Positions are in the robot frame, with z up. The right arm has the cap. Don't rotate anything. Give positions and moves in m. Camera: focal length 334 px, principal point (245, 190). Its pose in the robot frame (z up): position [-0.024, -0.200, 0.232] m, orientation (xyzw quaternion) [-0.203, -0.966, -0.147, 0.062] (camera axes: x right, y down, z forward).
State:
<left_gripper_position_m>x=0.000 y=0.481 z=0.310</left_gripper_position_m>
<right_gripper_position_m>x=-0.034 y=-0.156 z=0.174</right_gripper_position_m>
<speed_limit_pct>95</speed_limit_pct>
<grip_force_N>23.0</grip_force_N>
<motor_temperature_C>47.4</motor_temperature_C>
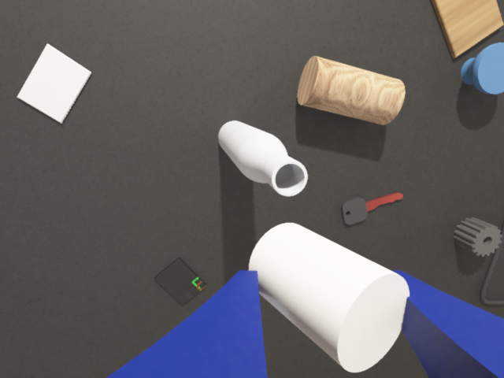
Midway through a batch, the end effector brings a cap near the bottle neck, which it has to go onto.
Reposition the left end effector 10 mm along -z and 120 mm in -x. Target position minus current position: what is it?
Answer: x=-0.120 y=0.000 z=-0.010
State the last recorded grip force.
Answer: 23.0 N
